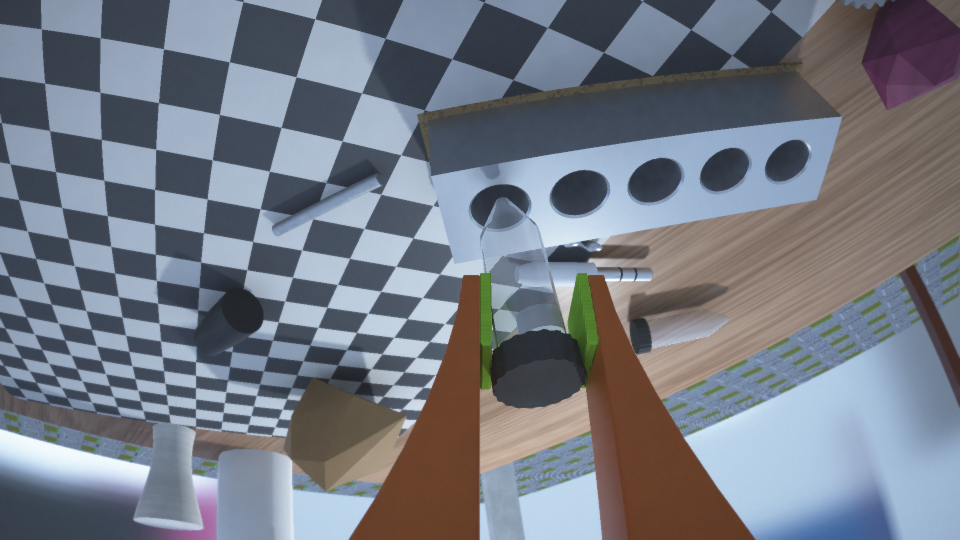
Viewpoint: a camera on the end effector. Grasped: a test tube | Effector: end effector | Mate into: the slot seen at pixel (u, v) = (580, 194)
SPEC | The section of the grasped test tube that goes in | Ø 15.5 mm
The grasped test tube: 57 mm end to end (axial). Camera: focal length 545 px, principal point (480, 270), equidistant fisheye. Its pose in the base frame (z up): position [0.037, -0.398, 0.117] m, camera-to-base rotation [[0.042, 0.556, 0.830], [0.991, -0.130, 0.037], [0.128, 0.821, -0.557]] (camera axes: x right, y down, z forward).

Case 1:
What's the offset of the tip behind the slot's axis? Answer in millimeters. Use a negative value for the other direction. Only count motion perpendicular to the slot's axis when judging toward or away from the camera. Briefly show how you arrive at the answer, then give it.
Tip at (502, 202), slot at (580, 194)
Gap along the axis ≈ 3.2 mm
Pushed straight in, it lands at (500, 195)
Its miss has a component of 22.0 px toward the viewer
Scale that way ≈ 2.7 px/mm
Offset = 22.0 / 2.7 = 8.1 mm
Answer: -8.1
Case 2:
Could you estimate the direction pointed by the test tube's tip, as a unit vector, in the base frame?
[0.15, 0.01, -0.99]
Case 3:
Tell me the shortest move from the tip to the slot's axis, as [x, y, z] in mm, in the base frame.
[2.8, 22.6, 0.7]
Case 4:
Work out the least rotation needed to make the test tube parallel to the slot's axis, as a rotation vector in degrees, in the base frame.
[0, 0, 0]
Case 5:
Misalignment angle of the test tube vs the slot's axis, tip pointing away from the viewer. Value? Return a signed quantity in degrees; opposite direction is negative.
0
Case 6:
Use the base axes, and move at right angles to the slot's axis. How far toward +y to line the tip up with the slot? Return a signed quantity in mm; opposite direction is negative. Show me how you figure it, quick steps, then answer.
Move to the right ≈ 21.2 mm, along [-0.23, 0.97, -0.02]
Move away from the viewer ≈ 8.1 mm, along [0.96, 0.24, 0.15]
y: 21.2 × 0.97 + 8.1 × 0.24 = 22.5 mm
Answer: 22.5
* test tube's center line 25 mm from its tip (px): (516, 270)
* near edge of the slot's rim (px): (575, 173)
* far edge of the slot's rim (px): (584, 215)
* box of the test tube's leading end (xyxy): [495, 197, 509, 208]
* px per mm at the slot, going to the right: 3.5
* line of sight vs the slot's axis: 42 degrees
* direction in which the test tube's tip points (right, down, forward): [-0.11, -0.73, 0.68]
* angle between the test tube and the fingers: 6 degrees
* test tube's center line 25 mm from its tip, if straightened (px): (516, 270)
